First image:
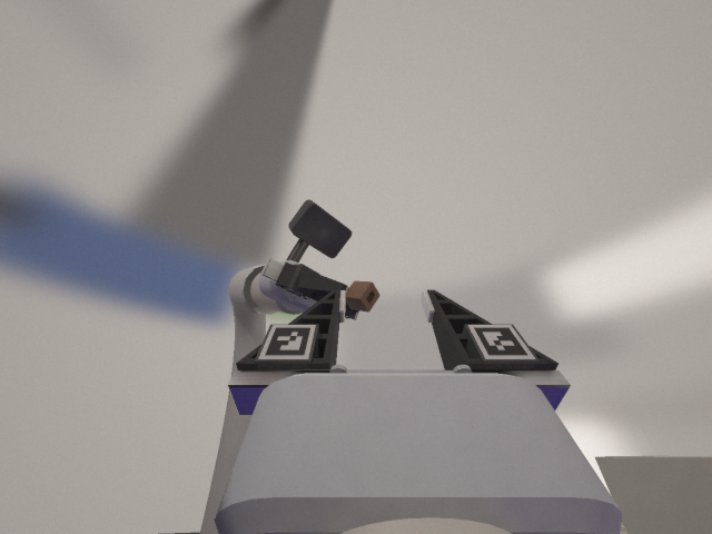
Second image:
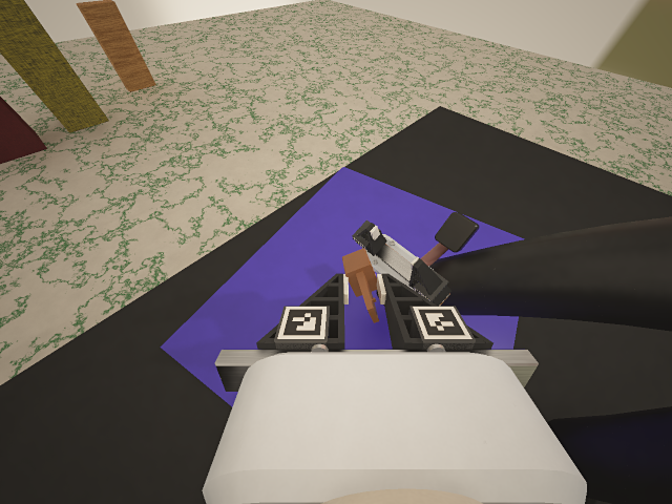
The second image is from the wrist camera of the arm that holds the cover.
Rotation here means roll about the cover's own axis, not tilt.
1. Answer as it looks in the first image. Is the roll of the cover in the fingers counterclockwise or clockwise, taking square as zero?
clockwise
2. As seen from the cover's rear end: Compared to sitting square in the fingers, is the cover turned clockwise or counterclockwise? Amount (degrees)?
22° counterclockwise
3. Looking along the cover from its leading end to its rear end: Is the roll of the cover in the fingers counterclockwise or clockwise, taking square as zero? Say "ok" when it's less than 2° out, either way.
clockwise
